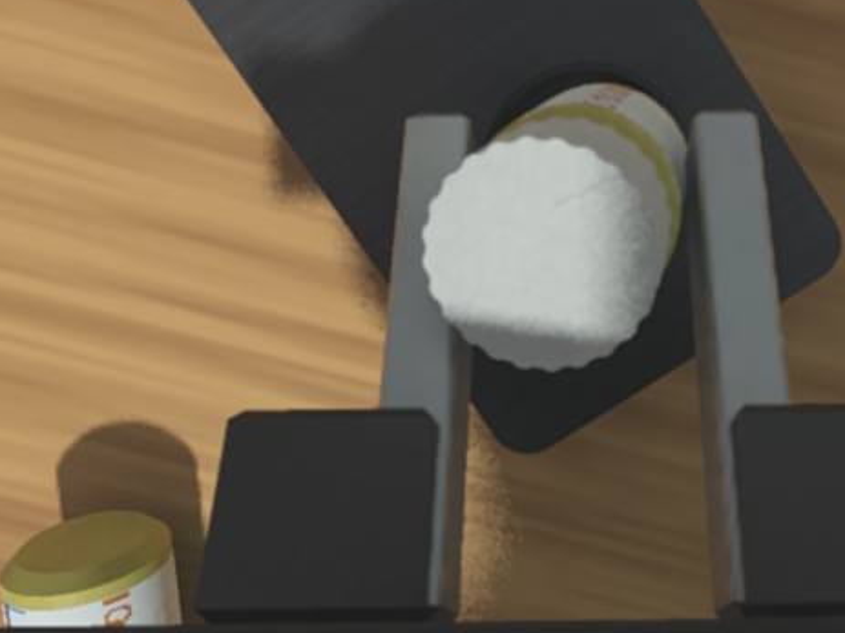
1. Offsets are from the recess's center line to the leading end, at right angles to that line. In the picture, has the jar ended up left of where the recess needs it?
No
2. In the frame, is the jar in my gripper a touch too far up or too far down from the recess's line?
up
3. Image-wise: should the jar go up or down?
Down
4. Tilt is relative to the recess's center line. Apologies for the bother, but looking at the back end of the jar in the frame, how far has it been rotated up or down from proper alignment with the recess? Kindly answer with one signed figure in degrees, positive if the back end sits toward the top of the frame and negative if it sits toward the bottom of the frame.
-5°
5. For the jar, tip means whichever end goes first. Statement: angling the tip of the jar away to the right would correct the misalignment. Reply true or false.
false
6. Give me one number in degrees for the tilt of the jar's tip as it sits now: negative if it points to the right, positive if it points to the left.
-10°
